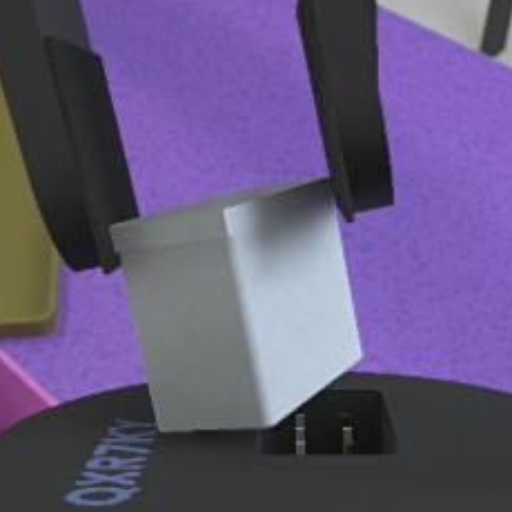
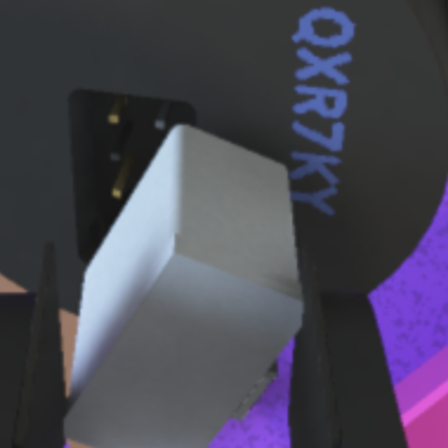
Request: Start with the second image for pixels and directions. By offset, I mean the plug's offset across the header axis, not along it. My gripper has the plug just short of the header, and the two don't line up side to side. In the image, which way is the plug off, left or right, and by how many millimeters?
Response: Right, 5 mm
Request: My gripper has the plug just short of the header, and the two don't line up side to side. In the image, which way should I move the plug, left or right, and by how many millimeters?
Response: Left, 5 mm
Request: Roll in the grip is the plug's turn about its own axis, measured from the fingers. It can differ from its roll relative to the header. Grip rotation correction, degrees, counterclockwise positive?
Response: +26°
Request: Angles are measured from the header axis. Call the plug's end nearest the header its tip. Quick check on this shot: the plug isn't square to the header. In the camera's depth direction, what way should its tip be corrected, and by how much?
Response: Toward the camera, 3°
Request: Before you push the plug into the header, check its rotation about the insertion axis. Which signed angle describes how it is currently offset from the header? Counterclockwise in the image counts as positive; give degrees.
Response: -26°
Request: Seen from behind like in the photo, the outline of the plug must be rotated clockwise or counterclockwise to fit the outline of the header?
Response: counterclockwise
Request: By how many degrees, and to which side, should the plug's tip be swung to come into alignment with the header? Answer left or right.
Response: 10 degrees, right
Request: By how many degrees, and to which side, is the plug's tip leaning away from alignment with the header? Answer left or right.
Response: 10 degrees, left
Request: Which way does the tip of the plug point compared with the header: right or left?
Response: Left
